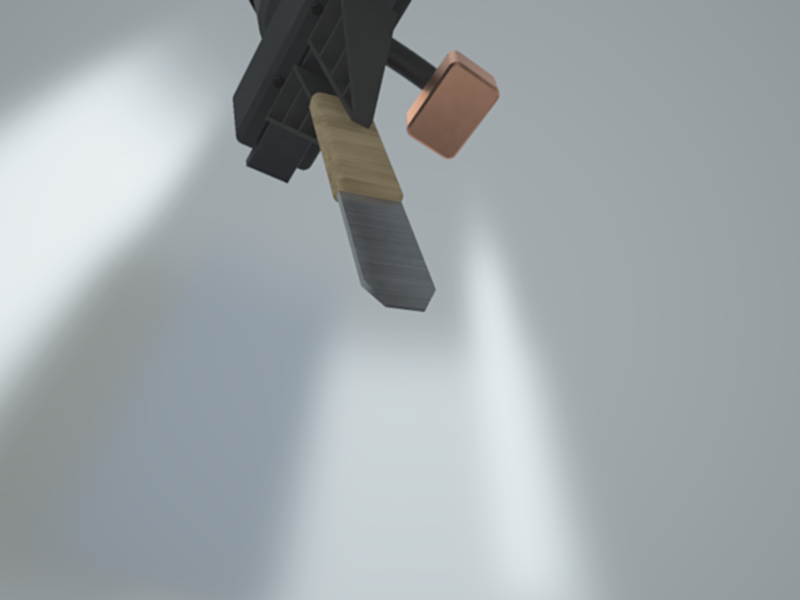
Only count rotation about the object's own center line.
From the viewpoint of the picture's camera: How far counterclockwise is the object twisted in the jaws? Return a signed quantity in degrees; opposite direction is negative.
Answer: +13.5
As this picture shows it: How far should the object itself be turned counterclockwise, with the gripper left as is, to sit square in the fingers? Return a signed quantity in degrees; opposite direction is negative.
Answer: -13.5
